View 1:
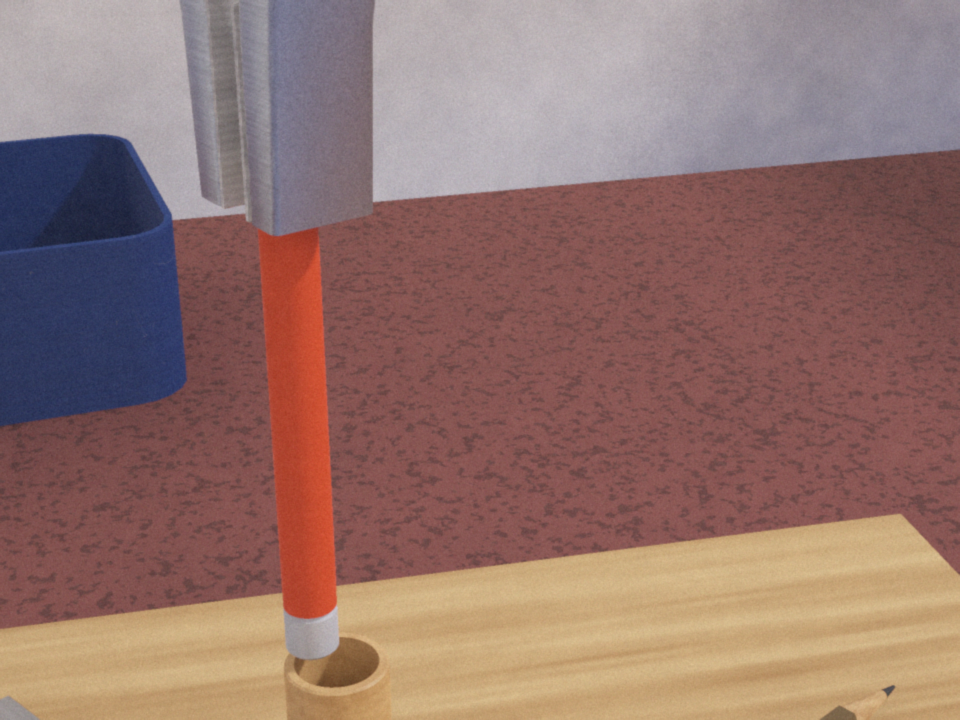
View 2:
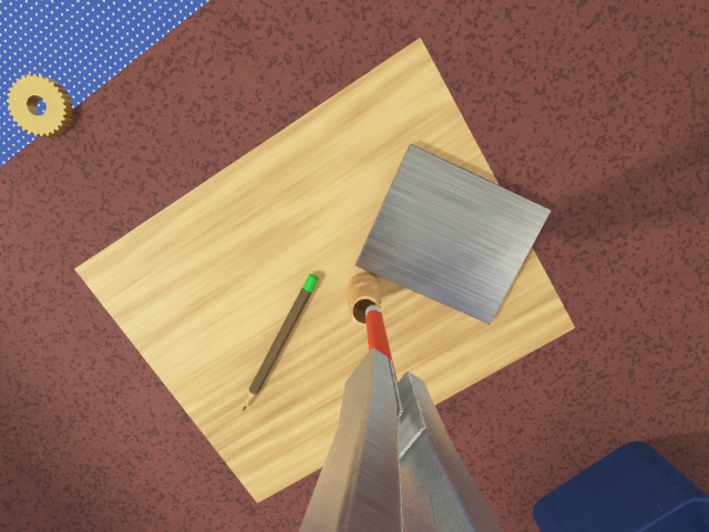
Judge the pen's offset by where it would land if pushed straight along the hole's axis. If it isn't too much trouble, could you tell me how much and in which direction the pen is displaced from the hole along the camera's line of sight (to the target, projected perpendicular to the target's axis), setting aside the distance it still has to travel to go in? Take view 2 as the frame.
0.6 mm away from the camera

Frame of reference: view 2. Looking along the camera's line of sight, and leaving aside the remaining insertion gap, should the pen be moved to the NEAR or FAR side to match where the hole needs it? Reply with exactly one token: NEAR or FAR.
NEAR

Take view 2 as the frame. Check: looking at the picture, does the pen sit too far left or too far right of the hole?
Too far right

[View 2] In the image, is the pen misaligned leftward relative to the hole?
No
